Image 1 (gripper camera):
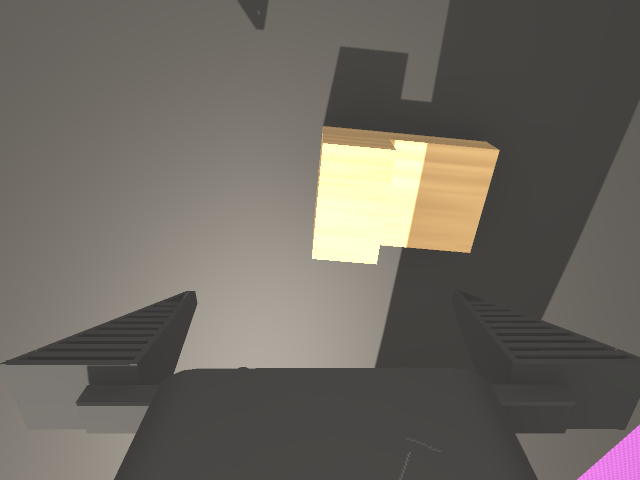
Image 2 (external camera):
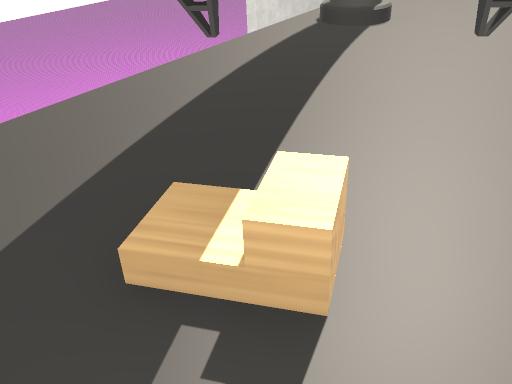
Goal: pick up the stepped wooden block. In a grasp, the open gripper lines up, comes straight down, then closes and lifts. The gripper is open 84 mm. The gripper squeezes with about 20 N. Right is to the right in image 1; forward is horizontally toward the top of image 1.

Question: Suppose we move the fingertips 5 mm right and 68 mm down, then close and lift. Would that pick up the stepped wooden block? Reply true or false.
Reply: true

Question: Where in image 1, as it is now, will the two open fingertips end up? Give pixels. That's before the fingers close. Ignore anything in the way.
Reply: [247, 217] and [423, 217]

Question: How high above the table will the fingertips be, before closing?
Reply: 21 mm

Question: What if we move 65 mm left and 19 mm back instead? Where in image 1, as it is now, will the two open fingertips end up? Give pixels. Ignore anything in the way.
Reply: [18, 341] and [258, 340]

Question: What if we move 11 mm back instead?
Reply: [200, 323] and [447, 323]
